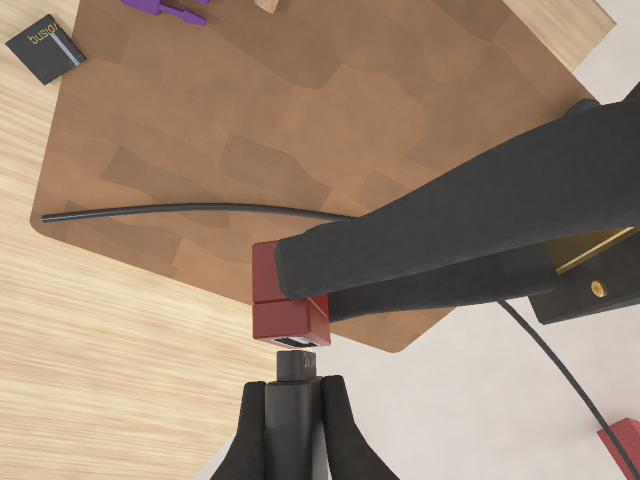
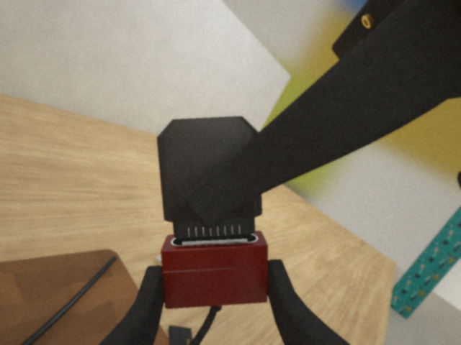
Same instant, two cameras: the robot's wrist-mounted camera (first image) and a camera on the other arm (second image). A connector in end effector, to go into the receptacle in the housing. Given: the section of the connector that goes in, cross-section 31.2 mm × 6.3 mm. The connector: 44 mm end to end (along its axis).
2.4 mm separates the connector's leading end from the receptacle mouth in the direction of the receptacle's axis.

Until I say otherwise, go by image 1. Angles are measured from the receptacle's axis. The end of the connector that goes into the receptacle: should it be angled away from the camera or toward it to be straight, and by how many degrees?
Away from the camera, 2°
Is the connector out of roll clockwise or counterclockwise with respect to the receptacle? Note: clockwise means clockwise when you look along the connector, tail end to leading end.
clockwise
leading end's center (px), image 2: (214, 233)
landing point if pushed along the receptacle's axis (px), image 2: (215, 239)
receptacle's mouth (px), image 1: (298, 342)
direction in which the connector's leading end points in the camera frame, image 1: [-0.04, -0.95, 0.32]
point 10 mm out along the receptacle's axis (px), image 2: (214, 214)
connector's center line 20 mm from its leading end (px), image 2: (211, 182)
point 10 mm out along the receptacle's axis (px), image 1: (300, 381)
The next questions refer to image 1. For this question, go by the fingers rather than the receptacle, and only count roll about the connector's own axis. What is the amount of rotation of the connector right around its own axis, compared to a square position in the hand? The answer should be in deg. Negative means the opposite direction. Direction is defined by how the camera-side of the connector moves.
-11
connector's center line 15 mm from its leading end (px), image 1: (299, 411)
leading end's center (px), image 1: (298, 352)
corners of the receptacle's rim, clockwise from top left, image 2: (174, 237), (254, 233), (257, 241), (171, 245)
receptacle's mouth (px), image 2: (214, 239)
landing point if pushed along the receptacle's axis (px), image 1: (298, 342)
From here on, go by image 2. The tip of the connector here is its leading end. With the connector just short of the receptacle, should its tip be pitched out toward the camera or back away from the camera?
Back away from the camera
